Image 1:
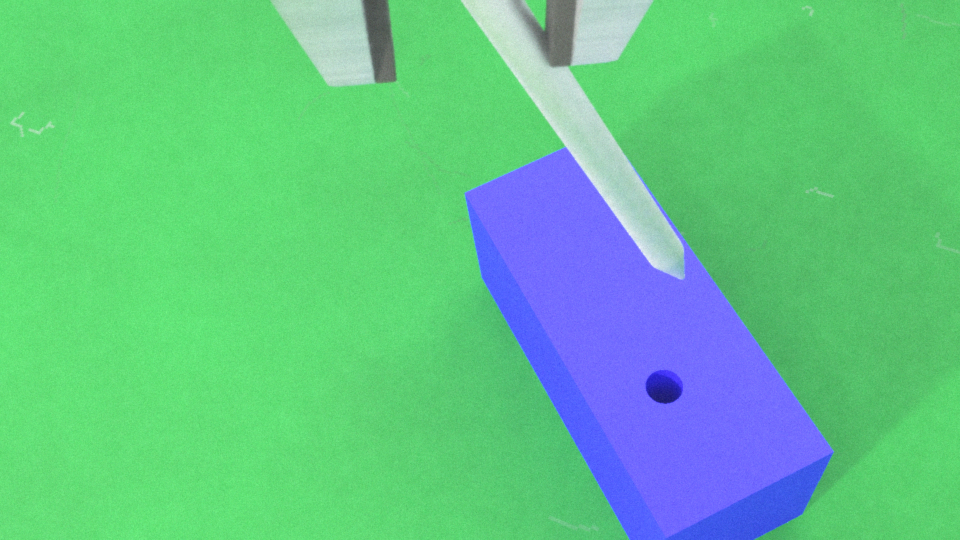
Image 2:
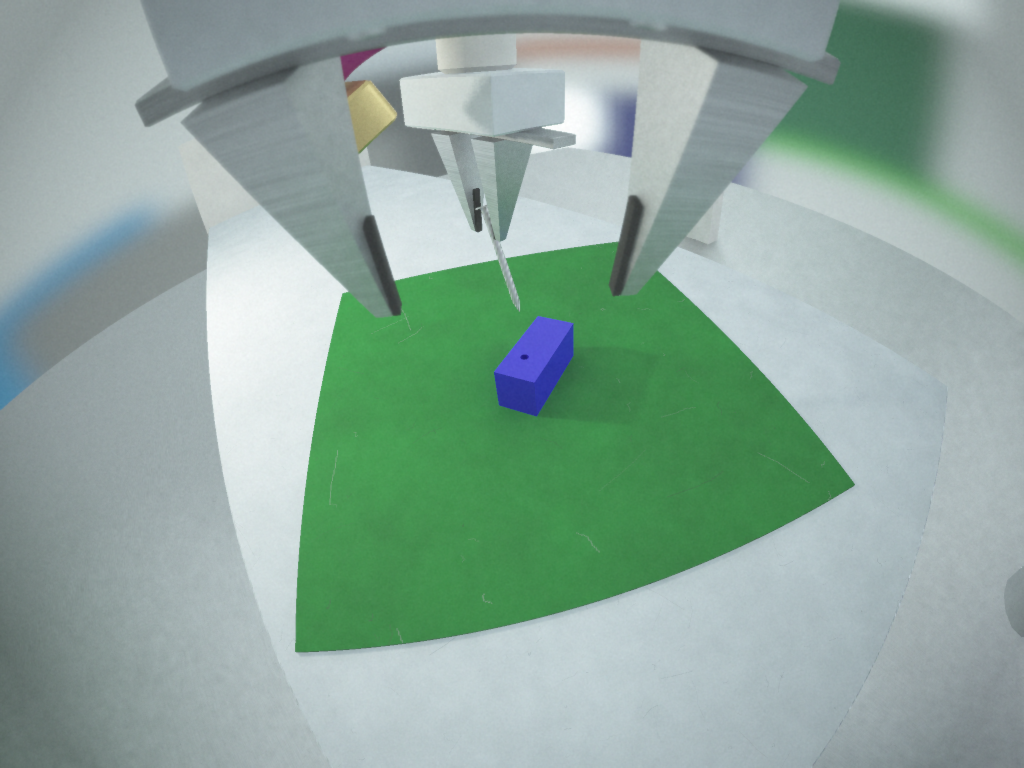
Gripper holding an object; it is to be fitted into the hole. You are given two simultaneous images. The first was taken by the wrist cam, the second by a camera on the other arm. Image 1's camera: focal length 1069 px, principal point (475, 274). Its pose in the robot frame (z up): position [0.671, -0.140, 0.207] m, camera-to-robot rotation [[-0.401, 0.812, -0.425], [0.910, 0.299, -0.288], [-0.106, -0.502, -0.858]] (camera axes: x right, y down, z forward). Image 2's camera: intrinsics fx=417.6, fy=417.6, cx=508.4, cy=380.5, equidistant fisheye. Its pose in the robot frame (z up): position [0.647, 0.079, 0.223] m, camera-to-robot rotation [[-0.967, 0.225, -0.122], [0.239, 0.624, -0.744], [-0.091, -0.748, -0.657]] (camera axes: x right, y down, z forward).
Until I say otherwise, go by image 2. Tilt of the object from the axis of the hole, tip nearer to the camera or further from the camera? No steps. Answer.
Nearer
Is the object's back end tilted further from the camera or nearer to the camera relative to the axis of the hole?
Further
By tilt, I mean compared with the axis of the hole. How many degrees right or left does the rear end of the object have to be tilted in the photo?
13° right.
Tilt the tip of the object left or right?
Left
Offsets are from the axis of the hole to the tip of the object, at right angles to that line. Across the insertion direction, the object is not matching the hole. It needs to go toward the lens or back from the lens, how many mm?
Back from the lens, 1 mm.
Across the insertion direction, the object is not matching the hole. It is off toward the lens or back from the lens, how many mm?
Toward the lens, 1 mm.
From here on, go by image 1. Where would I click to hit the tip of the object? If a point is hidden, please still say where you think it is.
(682, 277)
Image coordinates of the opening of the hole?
(664, 386)
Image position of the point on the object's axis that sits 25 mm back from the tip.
(622, 189)
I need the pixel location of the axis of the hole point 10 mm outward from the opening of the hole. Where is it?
(666, 361)
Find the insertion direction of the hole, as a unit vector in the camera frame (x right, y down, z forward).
[0.11, 0.50, 0.86]
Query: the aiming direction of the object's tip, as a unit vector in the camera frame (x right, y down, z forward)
[0.45, 0.44, 0.78]
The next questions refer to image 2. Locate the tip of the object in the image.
(519, 311)
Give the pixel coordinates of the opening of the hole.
(524, 357)
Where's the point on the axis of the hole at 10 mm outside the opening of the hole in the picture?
(523, 346)
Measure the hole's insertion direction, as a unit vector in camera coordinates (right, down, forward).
[0.09, 0.75, 0.66]
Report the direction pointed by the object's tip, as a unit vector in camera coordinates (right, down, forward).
[0.31, 0.86, 0.40]
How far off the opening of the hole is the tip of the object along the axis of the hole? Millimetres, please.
40 mm
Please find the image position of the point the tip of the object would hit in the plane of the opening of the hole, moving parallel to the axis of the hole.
(523, 358)
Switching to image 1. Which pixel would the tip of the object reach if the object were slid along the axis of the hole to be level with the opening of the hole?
(668, 393)
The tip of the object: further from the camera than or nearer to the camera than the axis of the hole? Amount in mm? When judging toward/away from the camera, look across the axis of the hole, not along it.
1 mm nearer
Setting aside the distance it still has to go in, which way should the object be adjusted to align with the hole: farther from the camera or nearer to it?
Farther
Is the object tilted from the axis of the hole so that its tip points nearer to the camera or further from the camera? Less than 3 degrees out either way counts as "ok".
Further
